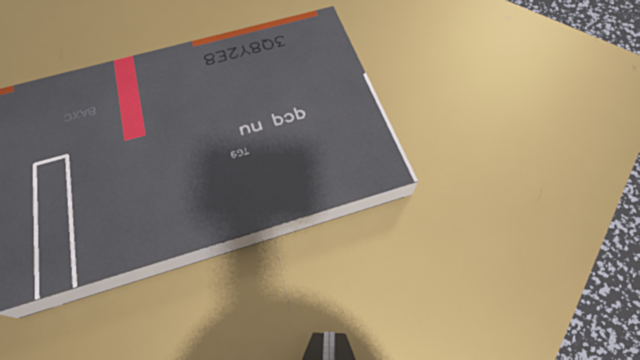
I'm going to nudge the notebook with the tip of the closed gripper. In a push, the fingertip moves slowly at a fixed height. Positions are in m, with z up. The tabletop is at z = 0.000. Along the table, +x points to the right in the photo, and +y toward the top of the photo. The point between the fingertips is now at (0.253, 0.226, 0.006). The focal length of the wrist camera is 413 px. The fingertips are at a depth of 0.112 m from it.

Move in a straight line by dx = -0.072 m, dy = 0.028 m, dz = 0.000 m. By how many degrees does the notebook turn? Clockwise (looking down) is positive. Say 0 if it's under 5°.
13

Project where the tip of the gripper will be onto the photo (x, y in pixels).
(91, 250)
